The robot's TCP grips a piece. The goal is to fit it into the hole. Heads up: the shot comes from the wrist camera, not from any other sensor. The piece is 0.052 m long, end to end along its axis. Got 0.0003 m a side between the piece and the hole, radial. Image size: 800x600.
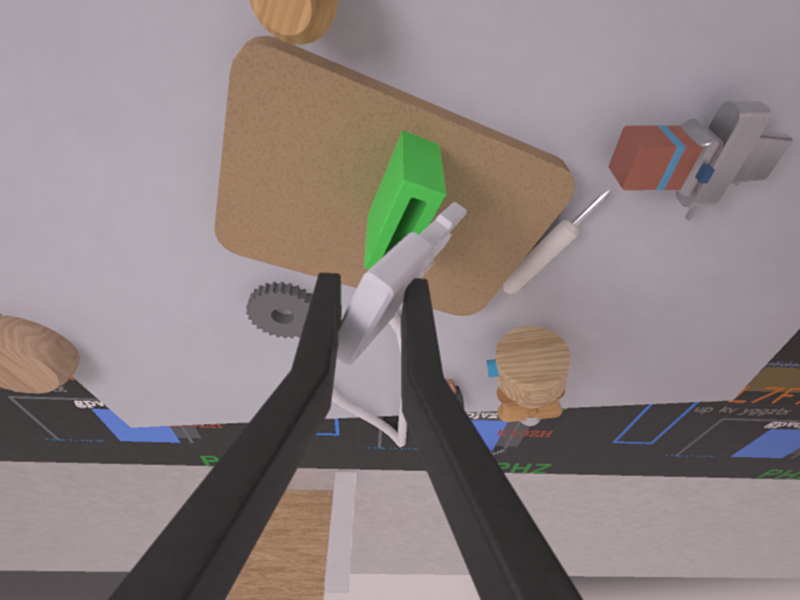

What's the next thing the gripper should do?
Tilt the piece's rear end 27 deg to the right and 13 deg away from the viewer, pivoting on its tip. Shift the piece 1.30 cm to the left. Then guide it straight in.
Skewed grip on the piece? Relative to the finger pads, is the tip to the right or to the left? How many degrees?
Right, 29 deg
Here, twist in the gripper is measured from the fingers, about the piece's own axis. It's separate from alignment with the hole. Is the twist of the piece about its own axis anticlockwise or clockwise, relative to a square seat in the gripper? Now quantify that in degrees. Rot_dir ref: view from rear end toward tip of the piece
Clockwise, 20 deg
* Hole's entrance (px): (401, 234)
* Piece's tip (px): (442, 236)
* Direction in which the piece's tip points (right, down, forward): [0.47, -0.54, 0.70]
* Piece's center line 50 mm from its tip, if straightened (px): (456, 361)
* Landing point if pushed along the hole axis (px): (441, 232)
